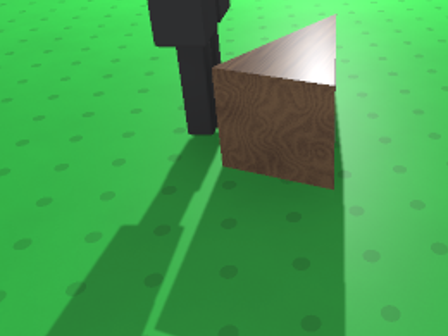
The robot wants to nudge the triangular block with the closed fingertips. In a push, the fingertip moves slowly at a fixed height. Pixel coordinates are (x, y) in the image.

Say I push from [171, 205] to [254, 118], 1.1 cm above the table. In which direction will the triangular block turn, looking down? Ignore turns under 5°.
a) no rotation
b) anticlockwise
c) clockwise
c
